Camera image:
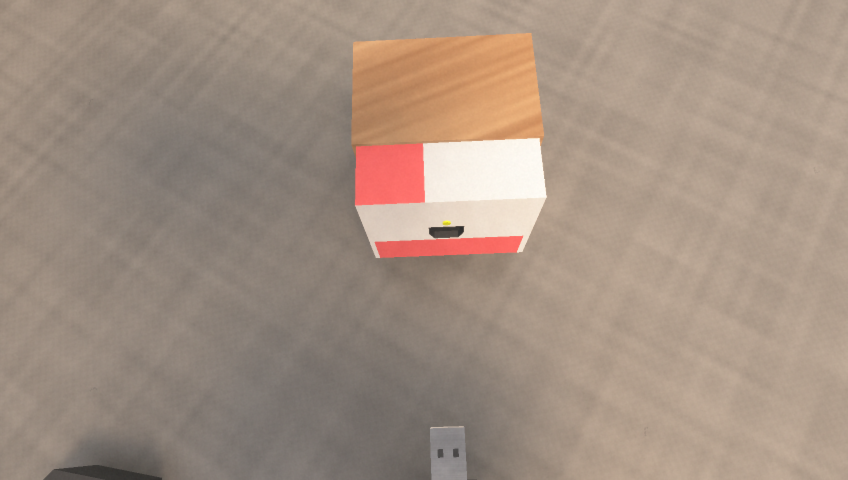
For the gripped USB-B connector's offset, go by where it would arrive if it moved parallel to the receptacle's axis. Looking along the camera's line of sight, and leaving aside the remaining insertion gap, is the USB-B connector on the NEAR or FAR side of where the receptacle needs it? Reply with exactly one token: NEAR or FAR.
FAR
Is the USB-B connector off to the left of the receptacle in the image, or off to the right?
It's off to the left.
